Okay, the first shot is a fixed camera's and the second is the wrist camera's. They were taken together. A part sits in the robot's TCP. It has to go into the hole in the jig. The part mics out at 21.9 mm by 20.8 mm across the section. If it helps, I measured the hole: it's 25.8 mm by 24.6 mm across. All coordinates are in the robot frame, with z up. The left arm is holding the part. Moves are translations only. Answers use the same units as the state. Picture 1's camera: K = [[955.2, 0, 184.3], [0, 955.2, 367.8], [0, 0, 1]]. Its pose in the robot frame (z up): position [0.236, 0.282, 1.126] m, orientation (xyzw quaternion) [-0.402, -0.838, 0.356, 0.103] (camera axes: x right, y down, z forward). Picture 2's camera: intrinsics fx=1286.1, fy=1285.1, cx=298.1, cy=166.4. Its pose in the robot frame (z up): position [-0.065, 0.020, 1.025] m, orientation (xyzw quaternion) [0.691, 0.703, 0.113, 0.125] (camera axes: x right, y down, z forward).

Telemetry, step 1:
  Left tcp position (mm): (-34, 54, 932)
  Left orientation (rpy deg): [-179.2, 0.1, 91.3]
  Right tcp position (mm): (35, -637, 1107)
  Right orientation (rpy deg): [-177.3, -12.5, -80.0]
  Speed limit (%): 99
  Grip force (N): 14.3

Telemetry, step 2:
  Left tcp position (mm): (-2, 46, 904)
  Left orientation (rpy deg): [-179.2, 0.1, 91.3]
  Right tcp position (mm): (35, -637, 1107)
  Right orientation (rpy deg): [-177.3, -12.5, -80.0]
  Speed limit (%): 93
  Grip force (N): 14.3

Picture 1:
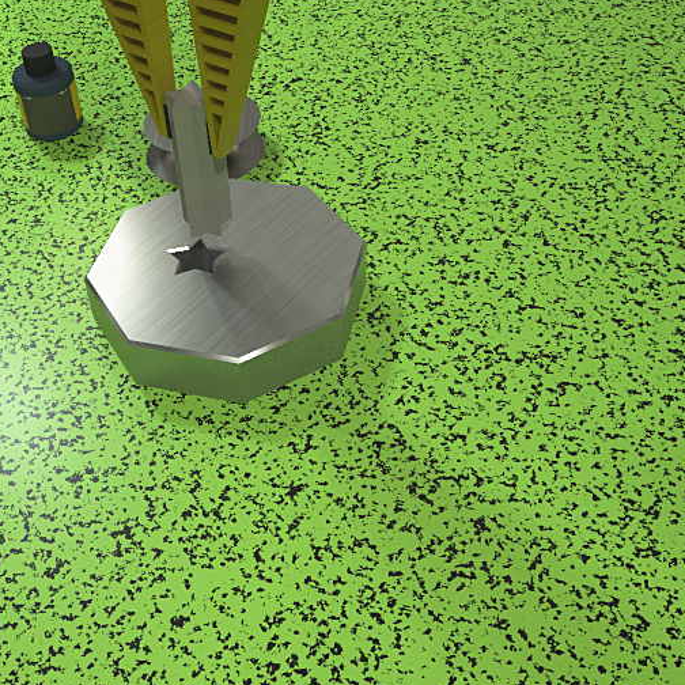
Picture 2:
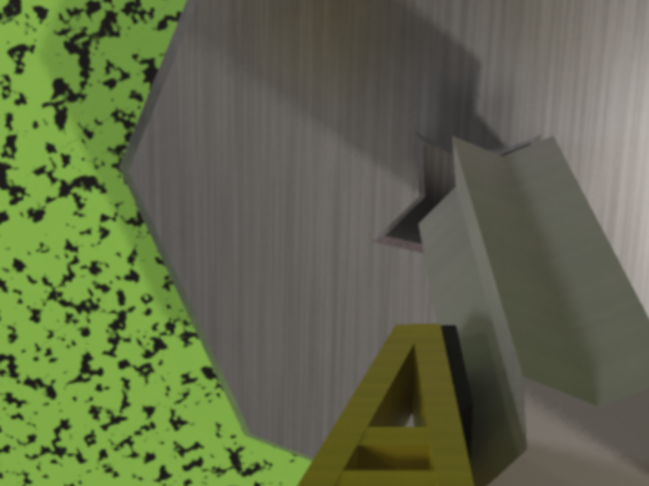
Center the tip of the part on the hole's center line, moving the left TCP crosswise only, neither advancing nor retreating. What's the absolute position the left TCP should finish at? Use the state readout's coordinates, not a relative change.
(6, 44, 904)
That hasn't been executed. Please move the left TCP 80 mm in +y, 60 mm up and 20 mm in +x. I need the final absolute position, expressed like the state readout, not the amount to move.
(18, 126, 964)
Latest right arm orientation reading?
[-177.3, -12.5, -80.0]
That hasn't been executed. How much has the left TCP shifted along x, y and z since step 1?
(32, -8, -28)
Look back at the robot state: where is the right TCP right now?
(35, -637, 1107)
